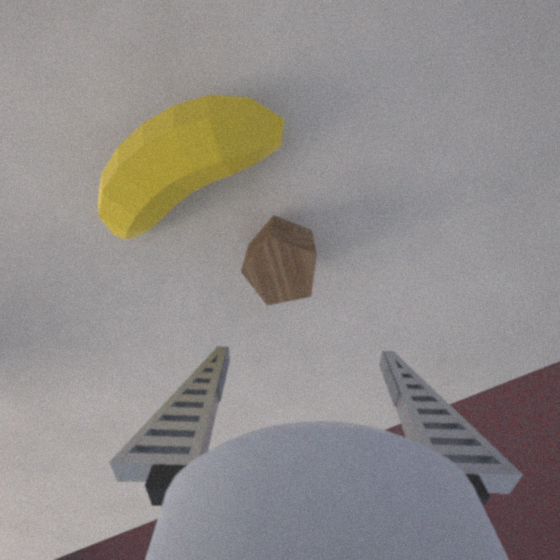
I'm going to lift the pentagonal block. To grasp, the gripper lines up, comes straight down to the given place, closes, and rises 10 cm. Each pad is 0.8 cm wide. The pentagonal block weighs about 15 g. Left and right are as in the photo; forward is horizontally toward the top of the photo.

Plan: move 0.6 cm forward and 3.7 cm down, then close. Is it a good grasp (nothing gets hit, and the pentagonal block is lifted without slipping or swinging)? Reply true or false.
false

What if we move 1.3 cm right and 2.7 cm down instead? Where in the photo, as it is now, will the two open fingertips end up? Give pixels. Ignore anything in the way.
[265, 315] and [392, 318]

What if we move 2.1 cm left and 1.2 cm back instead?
[184, 374] and [327, 378]

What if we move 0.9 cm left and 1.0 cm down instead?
[212, 336] and [353, 340]

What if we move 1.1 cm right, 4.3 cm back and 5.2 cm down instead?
[265, 346] and [365, 349]

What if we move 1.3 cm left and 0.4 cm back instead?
[199, 360] and [347, 365]

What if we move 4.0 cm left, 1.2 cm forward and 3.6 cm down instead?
[159, 283] and [284, 286]

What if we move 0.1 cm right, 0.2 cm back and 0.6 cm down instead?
[235, 348] and [379, 352]
